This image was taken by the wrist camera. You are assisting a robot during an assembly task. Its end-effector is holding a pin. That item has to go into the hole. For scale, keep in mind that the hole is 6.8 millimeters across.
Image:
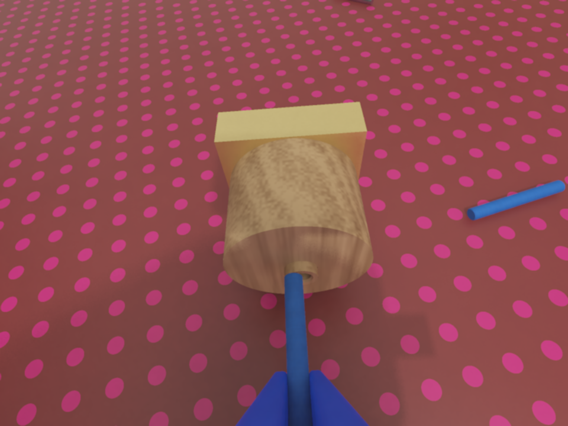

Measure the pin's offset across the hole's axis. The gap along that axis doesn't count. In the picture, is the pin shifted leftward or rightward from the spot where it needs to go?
It's shifted leftward.
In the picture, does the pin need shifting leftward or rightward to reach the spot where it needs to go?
It needs shifting rightward.
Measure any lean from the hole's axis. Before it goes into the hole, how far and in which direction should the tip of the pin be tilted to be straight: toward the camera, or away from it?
4° toward the camera
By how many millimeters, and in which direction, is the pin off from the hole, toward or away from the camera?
5 mm toward the camera
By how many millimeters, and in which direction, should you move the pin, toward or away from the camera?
5 mm away from the camera
